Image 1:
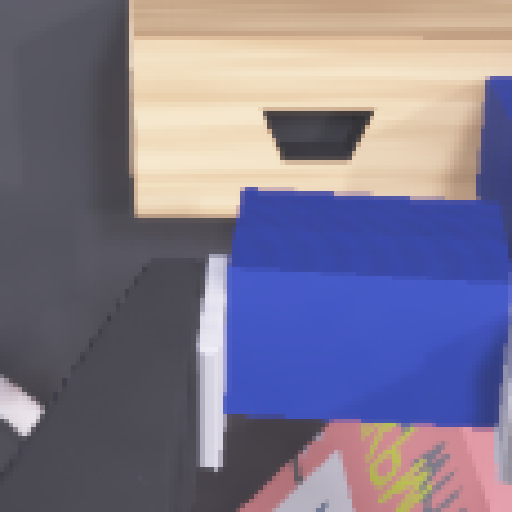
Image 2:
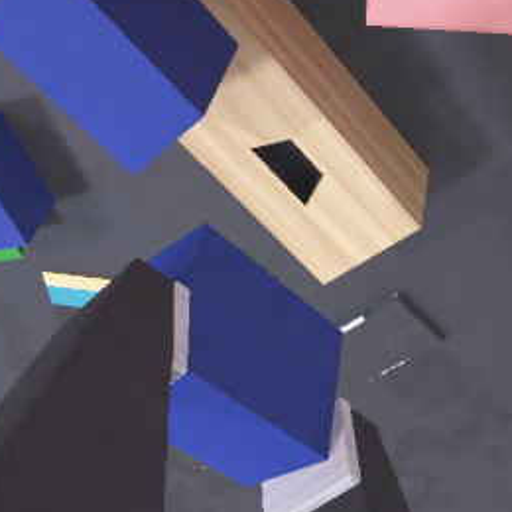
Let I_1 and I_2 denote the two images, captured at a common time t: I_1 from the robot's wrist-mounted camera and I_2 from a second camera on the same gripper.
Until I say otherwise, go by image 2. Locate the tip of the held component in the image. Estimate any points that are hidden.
[247, 270]
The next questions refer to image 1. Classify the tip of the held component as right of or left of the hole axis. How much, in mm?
Right, 1.8 mm
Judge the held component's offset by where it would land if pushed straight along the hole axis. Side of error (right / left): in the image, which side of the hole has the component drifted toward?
Right
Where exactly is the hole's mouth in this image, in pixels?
[317, 136]
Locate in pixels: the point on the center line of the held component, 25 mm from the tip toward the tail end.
[365, 338]
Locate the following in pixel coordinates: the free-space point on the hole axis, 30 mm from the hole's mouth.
[349, 242]
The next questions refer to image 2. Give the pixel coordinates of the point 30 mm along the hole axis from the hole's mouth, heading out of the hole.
[255, 280]
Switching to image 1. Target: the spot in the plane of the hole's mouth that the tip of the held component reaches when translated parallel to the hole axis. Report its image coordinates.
[332, 136]
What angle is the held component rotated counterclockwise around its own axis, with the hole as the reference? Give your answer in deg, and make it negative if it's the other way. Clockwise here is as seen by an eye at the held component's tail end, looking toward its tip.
-1
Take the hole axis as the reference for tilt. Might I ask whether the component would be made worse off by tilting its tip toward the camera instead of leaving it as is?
No
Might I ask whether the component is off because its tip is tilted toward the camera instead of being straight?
No
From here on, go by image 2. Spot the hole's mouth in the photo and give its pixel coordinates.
[292, 168]
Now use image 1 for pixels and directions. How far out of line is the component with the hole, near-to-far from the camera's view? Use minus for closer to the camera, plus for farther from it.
+0.7 mm
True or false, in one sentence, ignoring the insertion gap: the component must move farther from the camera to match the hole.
False, it must not move farther from the camera.
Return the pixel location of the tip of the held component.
[366, 242]
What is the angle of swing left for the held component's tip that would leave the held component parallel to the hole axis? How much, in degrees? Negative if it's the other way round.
7
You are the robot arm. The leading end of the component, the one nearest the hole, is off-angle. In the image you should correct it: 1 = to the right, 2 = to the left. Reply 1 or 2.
2
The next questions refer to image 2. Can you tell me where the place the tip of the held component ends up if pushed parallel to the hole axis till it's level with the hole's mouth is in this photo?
[285, 159]
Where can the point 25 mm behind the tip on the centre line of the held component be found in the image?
[217, 413]
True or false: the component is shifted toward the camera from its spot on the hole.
True
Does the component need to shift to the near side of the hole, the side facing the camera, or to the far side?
far
